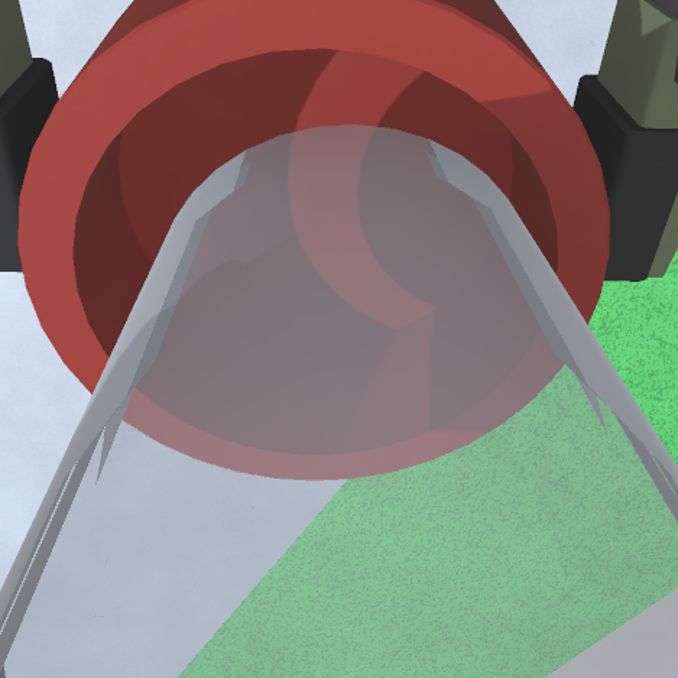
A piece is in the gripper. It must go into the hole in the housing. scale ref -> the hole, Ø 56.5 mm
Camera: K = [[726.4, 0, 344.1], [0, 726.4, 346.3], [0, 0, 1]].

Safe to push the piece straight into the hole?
Yes. It's lined up and straight, so slide it straight in.

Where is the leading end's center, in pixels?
(346, 303)

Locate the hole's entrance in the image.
(318, 293)

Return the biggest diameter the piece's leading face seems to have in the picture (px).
373

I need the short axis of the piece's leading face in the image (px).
305

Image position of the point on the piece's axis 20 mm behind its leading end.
(353, 422)

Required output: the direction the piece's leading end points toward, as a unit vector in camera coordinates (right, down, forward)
[-0.03, -0.63, 0.77]

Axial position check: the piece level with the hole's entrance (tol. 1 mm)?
yes

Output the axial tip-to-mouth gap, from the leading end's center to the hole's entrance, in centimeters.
0.04

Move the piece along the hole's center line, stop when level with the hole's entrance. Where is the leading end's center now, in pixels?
(346, 301)
